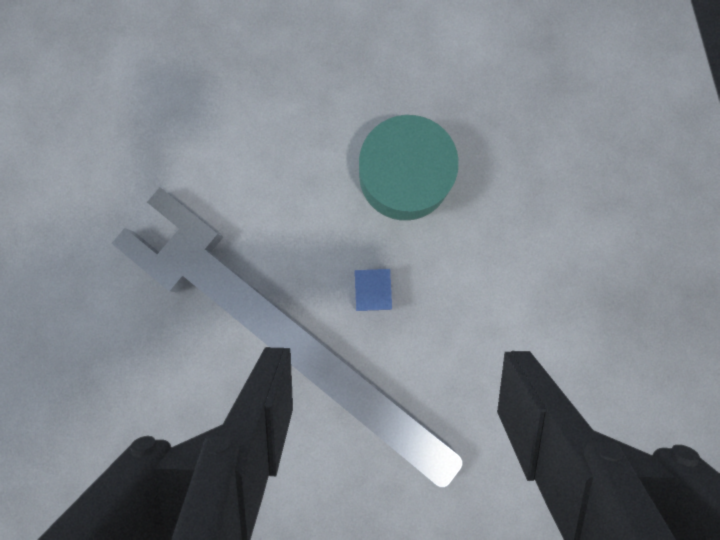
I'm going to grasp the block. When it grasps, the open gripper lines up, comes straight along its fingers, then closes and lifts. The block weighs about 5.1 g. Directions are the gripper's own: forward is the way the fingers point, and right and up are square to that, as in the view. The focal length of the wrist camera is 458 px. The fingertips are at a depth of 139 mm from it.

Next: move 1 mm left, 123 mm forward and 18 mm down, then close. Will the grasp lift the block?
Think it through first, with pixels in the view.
Open fingertips: [324, 287] and [434, 289]
Their height above the table: 10 mm
Way in: clear.
The fingers overlap it by 8 mm from their tips.
Width at the pads: 19 mm
Once gripped, the pads press on it head-on.
Weight: about 5.1 g
Center of mass: [373, 290]
The pads can hold that.
Answer: Yes

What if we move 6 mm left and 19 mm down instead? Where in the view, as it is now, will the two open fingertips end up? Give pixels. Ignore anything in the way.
[275, 430] and [474, 433]

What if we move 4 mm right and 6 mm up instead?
[306, 362] and [517, 365]
